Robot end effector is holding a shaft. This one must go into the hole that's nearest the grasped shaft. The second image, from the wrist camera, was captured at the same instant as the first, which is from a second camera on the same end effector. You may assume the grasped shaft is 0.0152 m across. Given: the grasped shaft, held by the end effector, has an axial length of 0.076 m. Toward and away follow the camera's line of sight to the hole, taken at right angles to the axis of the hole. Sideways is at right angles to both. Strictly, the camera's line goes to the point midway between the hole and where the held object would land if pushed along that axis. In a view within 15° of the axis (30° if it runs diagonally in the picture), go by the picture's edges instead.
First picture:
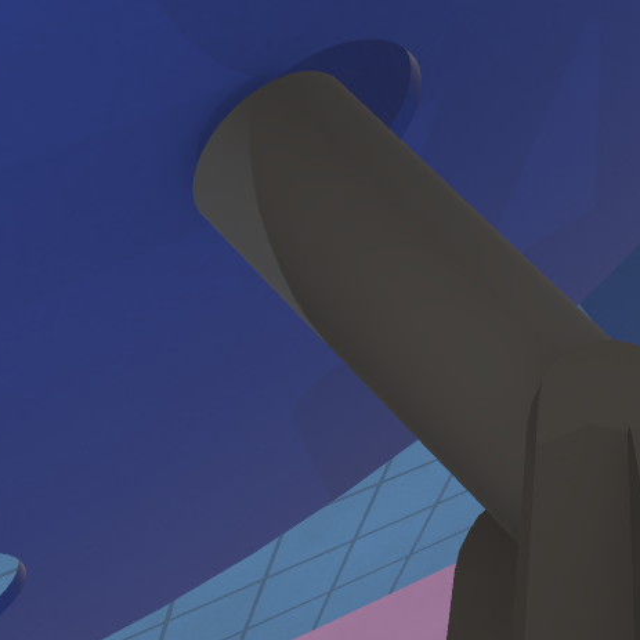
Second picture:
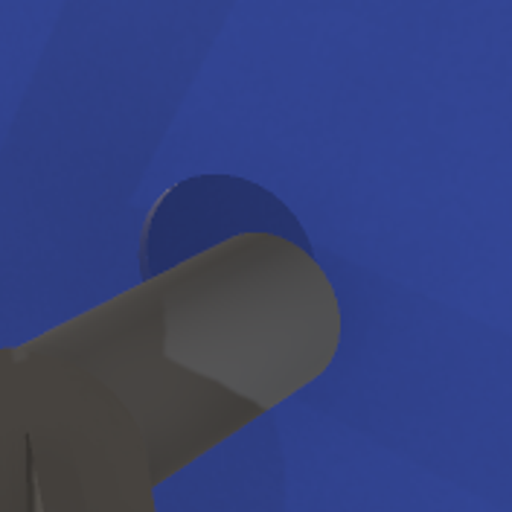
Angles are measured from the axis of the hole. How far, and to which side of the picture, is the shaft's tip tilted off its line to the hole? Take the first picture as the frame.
8° to the left

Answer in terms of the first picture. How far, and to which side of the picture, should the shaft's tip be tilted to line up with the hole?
8° to the right

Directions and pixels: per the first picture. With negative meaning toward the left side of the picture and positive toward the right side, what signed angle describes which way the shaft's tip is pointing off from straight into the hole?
-8°

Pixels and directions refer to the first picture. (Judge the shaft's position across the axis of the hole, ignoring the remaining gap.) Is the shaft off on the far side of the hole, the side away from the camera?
No

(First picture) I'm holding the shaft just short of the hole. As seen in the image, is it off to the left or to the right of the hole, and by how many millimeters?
To the left, 4.5 mm
